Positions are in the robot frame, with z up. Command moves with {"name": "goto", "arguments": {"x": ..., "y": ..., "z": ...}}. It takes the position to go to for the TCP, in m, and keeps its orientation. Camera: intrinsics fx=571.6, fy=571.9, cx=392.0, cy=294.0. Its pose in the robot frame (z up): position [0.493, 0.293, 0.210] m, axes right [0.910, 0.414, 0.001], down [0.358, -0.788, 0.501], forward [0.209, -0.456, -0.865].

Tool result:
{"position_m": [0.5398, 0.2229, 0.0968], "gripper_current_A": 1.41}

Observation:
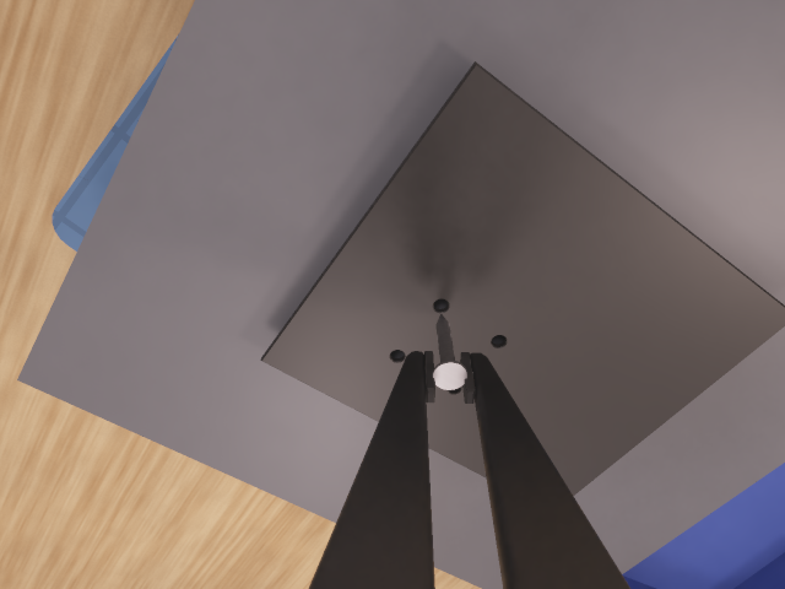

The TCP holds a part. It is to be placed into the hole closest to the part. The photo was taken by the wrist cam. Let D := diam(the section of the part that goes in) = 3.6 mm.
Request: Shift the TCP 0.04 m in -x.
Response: {"name": "goto", "arguments": {"x": 0.4998, "y": 0.2229, "z": 0.0968}}
